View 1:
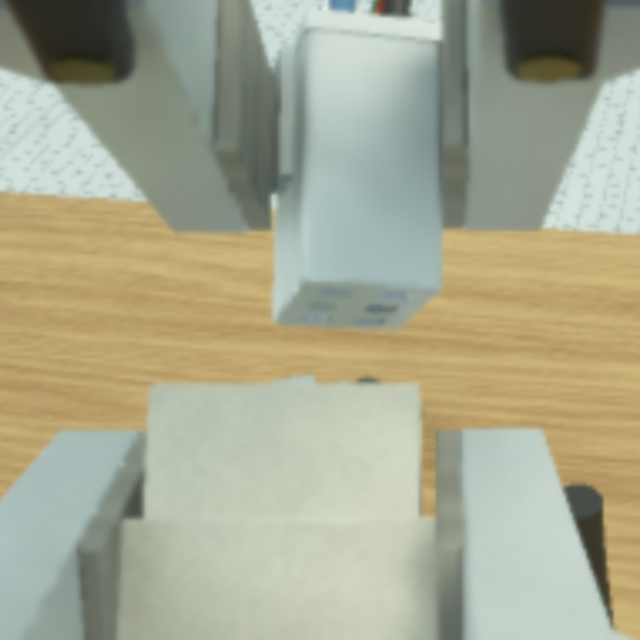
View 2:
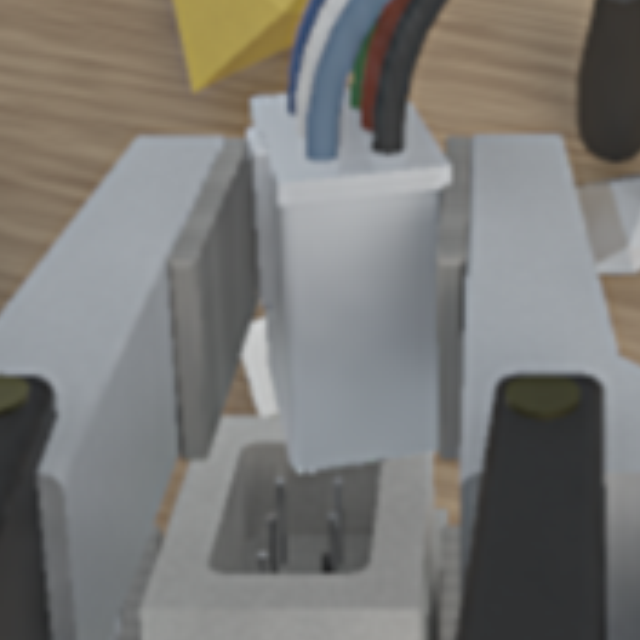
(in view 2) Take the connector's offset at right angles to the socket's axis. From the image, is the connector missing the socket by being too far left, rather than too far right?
No
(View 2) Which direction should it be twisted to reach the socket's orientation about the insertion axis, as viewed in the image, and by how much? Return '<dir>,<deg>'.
clockwise,15
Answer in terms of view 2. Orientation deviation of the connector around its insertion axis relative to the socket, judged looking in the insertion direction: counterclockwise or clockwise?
counterclockwise
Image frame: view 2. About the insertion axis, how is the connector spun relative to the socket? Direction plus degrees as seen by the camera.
CCW 15°
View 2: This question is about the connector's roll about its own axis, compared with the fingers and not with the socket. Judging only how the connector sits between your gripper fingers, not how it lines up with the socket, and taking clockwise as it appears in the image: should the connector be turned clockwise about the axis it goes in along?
Yes
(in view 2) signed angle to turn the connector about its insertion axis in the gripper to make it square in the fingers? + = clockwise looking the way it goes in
+15°
